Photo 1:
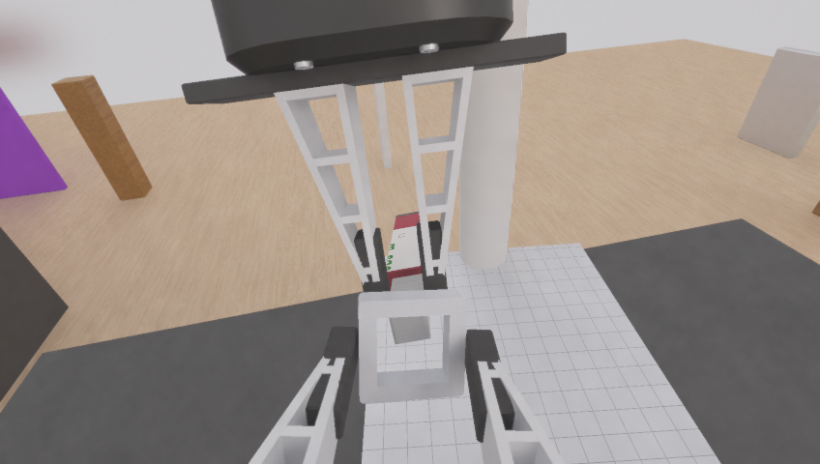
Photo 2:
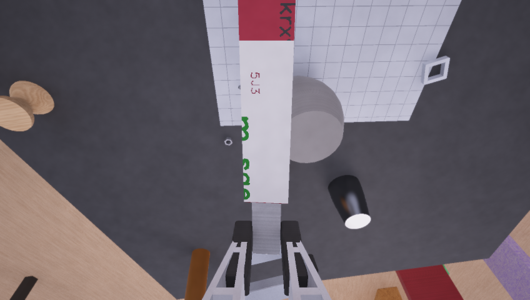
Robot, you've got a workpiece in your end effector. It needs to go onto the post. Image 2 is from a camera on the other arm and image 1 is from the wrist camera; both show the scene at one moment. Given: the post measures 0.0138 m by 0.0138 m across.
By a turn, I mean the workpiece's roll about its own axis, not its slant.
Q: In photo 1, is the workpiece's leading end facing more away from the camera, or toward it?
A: away
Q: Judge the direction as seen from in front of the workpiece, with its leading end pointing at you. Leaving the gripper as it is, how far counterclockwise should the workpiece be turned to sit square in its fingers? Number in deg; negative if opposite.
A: 0.5
